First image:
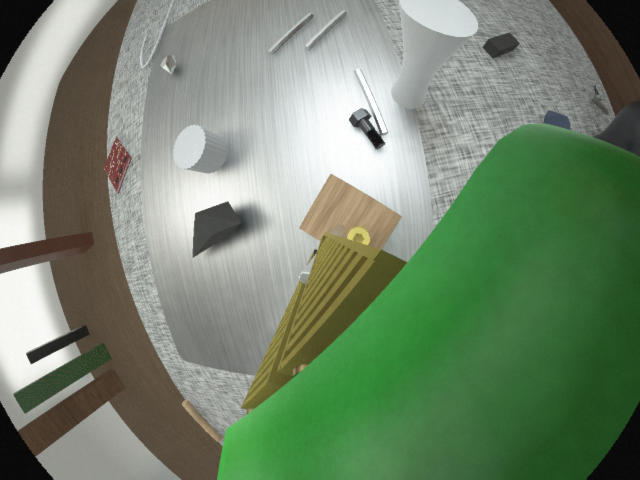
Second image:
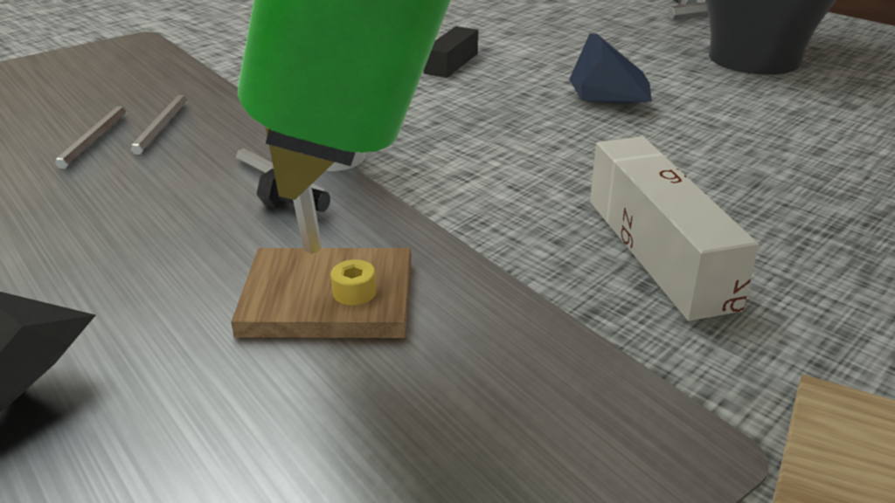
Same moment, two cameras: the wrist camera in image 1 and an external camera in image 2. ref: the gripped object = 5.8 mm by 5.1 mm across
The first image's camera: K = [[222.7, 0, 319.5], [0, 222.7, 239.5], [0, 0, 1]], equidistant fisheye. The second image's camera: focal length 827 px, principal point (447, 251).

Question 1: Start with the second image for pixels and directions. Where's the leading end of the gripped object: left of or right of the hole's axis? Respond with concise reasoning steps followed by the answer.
Tip at (312, 247), hole at (352, 271)
Gap along the axis ≈ 8.3 mm
Pushed straight in, it lands at (315, 270)
Its miss has a component of 37.3 px left
Scale that way ≈ 3.26 px/mm
Offset = 37.3 / 3.26 = 11.4 mm
So: left

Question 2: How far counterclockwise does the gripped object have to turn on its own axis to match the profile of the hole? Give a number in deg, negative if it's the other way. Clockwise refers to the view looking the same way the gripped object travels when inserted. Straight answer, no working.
1

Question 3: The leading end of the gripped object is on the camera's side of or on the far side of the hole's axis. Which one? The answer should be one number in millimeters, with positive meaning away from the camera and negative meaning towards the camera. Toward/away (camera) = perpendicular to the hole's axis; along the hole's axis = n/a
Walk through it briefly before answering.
Tip at (312, 247), hole at (352, 271)
Gap along the axis ≈ 8.3 mm
Pushed straight in, it lands at (315, 270)
Its miss has a component of 4.8 px away from the camera
Scale that way ≈ 1.82 px/mm
Offset = 4.8 / 1.82 = 2.6 mm
So: 2.6

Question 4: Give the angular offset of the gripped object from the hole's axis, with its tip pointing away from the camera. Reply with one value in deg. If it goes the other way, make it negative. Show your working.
If it were straight, the gripped object would be seen about 57° from end-on
It's seen about 42° from end-on
Its back end leans 57 - 42 = 15° towards the camera, so its tip points away from the camera
So: 15

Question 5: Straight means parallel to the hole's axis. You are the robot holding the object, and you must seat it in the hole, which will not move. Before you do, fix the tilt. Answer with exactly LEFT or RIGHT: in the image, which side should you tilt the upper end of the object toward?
RIGHT

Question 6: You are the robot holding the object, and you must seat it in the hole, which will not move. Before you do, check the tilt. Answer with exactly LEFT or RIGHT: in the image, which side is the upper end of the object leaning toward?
LEFT
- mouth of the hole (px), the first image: (358, 239)
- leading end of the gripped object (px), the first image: (340, 229)
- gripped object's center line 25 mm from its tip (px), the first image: (329, 246)
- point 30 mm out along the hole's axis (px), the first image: (358, 247)
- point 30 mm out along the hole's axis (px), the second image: (345, 185)
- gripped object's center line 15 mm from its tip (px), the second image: (306, 213)
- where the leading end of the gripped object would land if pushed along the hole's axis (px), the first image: (342, 227)

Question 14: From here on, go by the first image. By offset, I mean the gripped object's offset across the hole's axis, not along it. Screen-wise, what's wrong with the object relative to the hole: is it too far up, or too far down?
It's too far up on the screen.

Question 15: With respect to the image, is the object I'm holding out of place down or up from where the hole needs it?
up

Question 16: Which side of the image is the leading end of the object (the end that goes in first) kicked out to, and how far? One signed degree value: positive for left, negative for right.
-8°

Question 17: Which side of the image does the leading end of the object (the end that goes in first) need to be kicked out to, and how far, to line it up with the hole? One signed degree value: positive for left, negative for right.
8°
